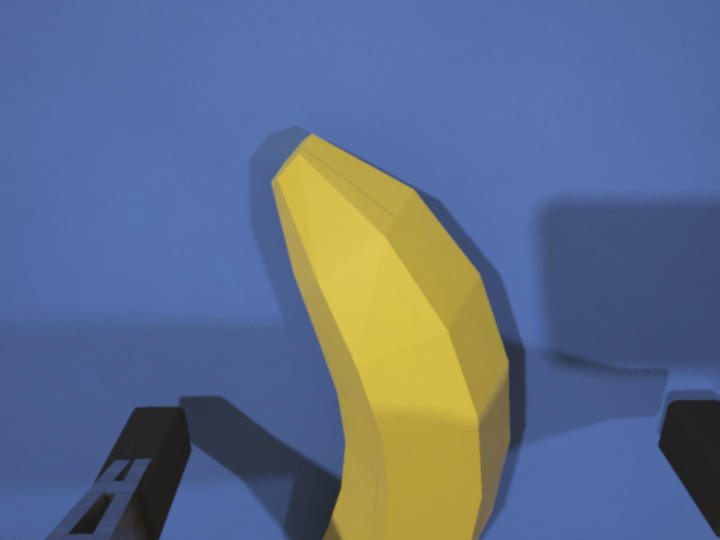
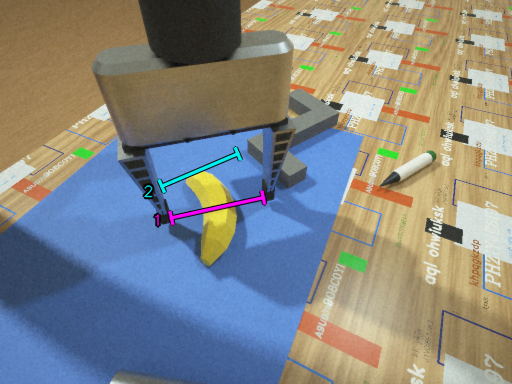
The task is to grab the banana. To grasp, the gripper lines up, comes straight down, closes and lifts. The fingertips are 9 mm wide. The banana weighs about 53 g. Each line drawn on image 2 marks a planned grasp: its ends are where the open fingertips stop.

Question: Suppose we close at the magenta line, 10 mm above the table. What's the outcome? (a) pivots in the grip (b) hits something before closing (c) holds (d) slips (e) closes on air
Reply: c
